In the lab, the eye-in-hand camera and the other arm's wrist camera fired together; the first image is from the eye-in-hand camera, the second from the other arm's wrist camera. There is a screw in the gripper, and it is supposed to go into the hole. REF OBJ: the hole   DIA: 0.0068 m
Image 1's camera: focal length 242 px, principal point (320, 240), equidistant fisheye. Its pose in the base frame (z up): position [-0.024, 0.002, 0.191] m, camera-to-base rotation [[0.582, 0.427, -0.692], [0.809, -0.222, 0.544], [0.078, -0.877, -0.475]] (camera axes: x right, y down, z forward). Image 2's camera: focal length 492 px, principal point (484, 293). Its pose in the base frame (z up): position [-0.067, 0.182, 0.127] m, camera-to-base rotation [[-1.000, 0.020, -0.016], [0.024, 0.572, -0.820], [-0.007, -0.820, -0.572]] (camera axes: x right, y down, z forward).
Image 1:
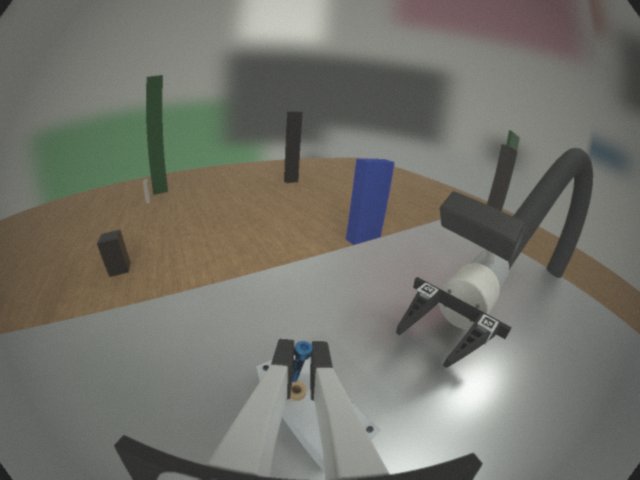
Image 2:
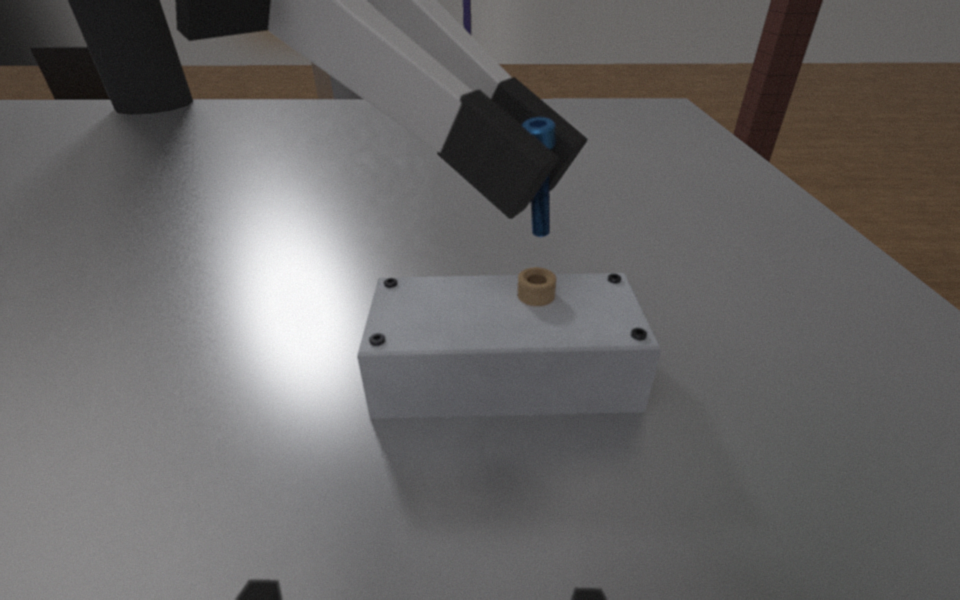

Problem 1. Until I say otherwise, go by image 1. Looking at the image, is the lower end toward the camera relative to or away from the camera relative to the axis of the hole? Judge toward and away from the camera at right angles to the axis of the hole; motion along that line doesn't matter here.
Toward
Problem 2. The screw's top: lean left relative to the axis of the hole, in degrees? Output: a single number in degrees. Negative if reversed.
-9
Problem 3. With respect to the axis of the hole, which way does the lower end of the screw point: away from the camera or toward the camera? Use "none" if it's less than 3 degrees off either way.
none
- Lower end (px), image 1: (292, 378)
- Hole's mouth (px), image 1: (296, 388)
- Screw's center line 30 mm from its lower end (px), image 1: (302, 353)
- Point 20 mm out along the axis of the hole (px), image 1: (296, 374)
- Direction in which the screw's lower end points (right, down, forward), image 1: [-0.24, 0.85, 0.46]
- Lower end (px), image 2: (541, 232)
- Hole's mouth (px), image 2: (537, 276)
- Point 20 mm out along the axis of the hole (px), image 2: (540, 223)
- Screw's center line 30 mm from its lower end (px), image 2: (538, 145)
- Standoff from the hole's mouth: 15.4 mm
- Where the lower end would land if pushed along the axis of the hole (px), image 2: (538, 272)
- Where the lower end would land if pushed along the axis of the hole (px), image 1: (293, 389)
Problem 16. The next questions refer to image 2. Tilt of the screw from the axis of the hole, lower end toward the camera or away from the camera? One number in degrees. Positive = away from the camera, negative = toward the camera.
8
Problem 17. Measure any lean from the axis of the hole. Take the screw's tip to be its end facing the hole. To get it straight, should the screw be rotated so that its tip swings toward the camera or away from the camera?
Toward the camera
